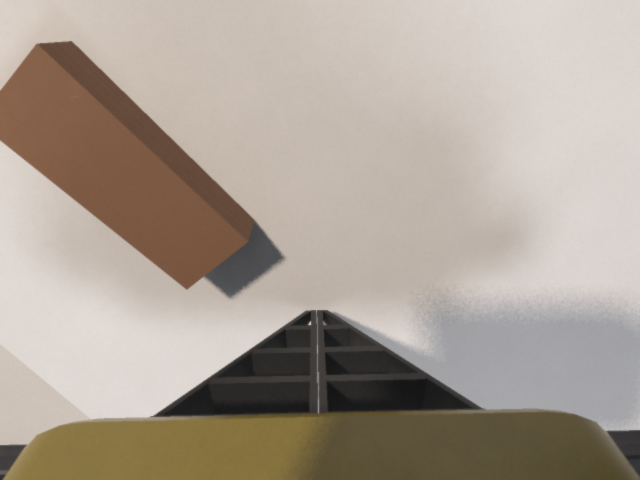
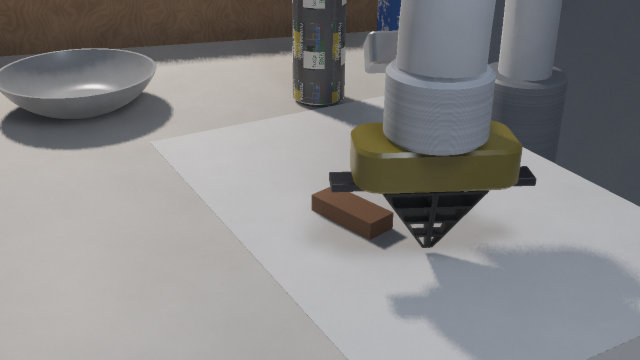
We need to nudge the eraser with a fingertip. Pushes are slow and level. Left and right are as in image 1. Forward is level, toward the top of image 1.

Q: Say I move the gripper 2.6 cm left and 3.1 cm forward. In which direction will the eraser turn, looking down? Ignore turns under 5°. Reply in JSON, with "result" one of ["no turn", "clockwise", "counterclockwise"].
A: {"result": "no turn"}

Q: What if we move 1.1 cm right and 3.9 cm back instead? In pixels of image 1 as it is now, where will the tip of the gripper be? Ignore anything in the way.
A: (346, 396)

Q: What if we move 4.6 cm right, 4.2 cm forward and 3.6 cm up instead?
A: (558, 265)

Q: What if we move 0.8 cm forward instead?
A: (316, 294)

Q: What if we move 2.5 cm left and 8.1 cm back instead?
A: (258, 463)

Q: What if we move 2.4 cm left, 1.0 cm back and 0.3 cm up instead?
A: (244, 343)
